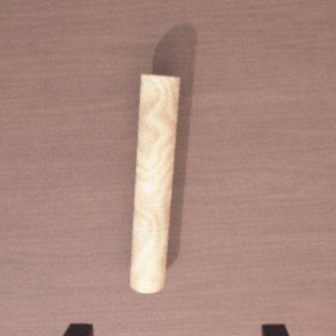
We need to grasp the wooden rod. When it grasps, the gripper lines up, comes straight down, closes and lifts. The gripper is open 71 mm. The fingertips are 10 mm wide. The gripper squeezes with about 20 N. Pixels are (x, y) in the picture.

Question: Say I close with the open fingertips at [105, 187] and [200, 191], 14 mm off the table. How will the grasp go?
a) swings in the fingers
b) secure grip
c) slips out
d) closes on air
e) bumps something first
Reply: b
